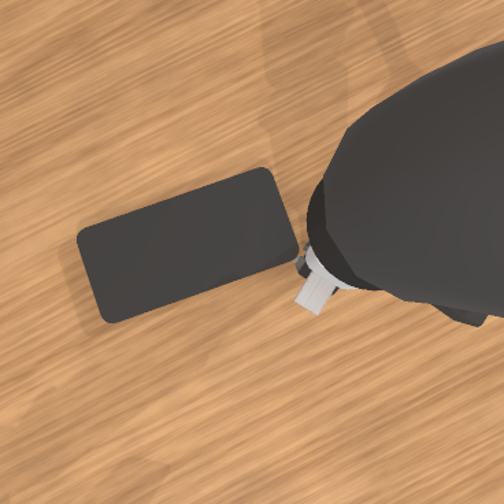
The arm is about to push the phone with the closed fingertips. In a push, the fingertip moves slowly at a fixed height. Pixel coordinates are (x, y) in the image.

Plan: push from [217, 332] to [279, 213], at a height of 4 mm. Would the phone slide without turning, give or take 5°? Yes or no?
No
